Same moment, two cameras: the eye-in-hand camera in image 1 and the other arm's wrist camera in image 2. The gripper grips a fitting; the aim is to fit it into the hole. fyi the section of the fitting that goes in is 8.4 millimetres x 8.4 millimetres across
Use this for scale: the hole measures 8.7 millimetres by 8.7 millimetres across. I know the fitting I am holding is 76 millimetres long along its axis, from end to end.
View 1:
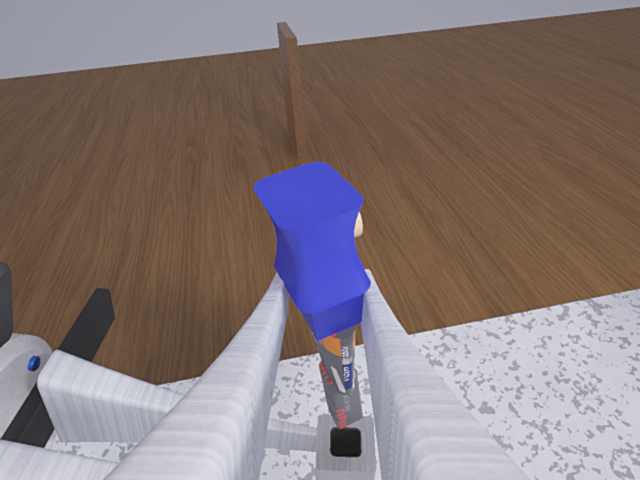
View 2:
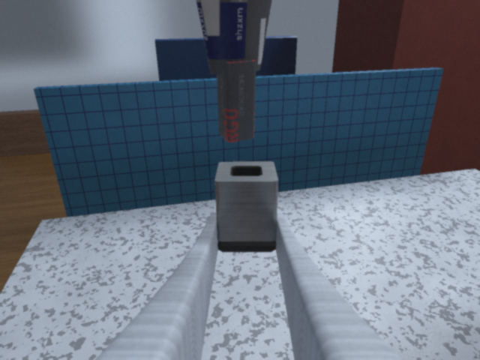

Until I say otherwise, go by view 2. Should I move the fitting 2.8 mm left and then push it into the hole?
Not yet. That move goes the wrong way. Tilt the fitting's rear end 8° away from the camera, pivoting on its tip. Twist it 26° clockwise, as seen from its rear end. Move the fitting 2.8 mm right. Then push it straight in.
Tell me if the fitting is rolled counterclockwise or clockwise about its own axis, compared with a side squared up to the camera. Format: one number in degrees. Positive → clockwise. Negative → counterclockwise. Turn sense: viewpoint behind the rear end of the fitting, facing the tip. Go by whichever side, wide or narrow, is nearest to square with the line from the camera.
-24
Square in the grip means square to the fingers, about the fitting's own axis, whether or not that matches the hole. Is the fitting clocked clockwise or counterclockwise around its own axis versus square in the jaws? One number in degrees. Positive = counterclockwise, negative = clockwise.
+24
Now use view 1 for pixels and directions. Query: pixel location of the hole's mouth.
(345, 441)
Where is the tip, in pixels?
(345, 412)
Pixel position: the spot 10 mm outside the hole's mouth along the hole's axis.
(347, 423)
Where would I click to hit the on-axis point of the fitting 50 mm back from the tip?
(323, 290)
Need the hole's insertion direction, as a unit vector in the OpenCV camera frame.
[-0.01, 0.80, 0.60]
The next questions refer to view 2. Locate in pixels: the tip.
(236, 135)
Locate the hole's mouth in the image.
(246, 170)
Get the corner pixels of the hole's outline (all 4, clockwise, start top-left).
(232, 166), (260, 166), (261, 175), (231, 175)
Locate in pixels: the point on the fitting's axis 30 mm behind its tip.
(235, 21)
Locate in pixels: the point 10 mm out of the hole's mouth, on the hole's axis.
(246, 138)
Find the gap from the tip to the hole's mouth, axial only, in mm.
10.9 mm
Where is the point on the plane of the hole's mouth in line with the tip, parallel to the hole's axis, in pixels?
(236, 171)
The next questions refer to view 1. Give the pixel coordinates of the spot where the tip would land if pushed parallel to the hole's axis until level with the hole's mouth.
(344, 432)
